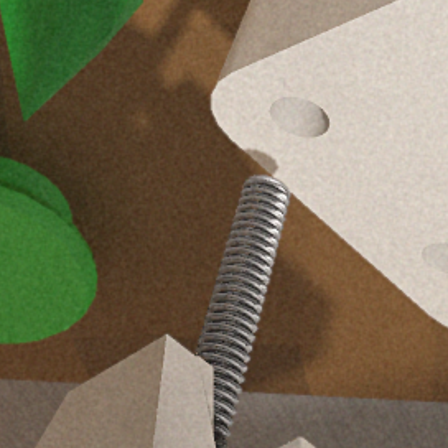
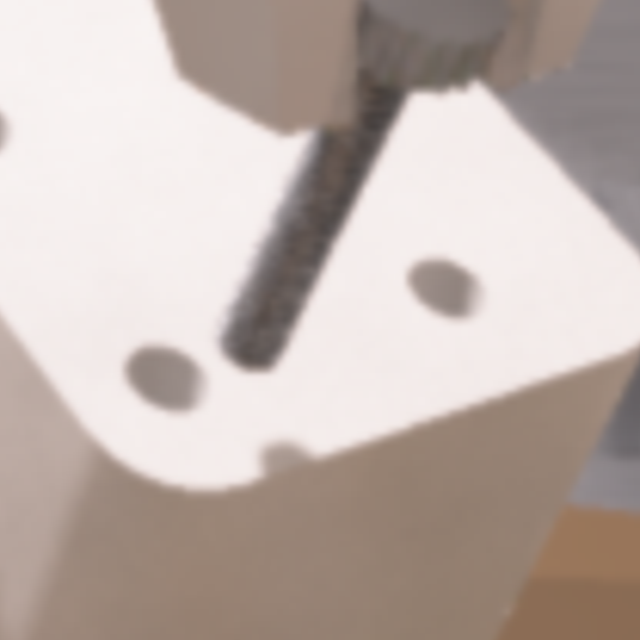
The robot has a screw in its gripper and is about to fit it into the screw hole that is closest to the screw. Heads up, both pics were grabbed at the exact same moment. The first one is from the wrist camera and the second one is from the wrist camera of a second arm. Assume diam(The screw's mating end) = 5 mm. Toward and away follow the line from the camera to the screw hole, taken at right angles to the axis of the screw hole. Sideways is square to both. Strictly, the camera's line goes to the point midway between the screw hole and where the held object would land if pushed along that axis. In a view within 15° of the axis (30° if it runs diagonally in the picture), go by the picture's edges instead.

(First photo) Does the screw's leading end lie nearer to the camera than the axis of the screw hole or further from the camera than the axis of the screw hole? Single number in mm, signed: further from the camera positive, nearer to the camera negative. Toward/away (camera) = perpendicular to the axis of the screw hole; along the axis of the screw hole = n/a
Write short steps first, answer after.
The first photo: tip at [267, 187], screw hole at [299, 117]
The second photo: tip at [245, 348], screw hole at [167, 378]
Let g be the gap along the axis, d the offset away from the first photo's camera, and s the offset to the right in the first photo
s ≈ -0.8 mm
In the first photo it looks 7.7 mm out along the axis: 0.79 g + 0.61 d = 7.7
In the second photo it looks 4.2 mm across the axis (right is positive): 1.0 d + 0.04 s = 4.2
Solving: g = 6.5 mm, d = 4.2 mm
=> 4.2

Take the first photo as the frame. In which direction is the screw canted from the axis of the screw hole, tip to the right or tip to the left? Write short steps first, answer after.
Tip at [267, 187]
20 mm back along its center line: [216, 377]
If it were straight, that would be at [206, 370]
The difference has a component of 11.7 px to the right
At about 11.43 px/mm, that's 11.7 / 11.43 = 1.0 mm
Its back end leans asin(1.0 / 20) = 3° that way, so its tip points to the left
=> Left

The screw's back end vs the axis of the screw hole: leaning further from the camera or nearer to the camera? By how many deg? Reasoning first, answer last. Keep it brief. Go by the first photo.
If it were straight, the screw would be seen about 57° from end-on
It's seen about 60° from end-on
Its back end leans 60 - 57 = 3° further from the camera, so its tip points nearer to the camera
=> Further, 3 degrees

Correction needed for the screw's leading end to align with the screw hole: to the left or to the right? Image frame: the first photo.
Right
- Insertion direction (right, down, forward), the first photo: [0.31, -0.73, 0.62]
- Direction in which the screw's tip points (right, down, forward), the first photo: [0.26, -0.77, 0.58]
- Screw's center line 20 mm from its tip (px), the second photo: [348, 135]
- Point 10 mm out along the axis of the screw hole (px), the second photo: [205, 279]
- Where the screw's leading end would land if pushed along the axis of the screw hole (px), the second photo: [220, 411]
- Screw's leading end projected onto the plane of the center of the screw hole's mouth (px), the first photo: [284, 138]

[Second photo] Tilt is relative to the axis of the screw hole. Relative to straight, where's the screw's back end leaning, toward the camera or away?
It's leaning away from the camera.

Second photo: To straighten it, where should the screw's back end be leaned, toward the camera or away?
It should be leaned toward the camera.
